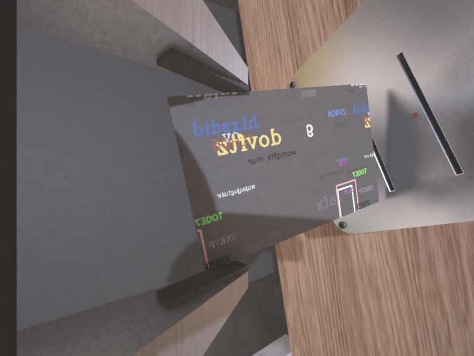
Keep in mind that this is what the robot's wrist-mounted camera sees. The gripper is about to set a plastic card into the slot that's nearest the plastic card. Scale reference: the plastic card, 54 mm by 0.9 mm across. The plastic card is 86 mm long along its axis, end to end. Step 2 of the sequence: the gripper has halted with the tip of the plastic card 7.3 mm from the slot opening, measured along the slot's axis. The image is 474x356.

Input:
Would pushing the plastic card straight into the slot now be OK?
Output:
No. Tilt the plastic card's back end 8° toward the top of the picture and 6° toward the viewer, pivoting on its tip. Twist it 19° anticlockwise, as seen from its back end. Move the plastic card 3 mm toward the top of the picture and 5 mm away from the viewer. Then guide it straight in.
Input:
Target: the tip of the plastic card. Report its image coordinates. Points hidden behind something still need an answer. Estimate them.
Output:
[372, 144]
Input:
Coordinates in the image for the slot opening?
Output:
[369, 137]
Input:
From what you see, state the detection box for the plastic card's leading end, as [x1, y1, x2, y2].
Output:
[364, 86, 379, 198]
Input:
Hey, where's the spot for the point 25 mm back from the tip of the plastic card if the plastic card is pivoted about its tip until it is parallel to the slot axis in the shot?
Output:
[338, 145]
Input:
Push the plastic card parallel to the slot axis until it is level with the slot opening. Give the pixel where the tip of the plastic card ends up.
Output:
[380, 144]
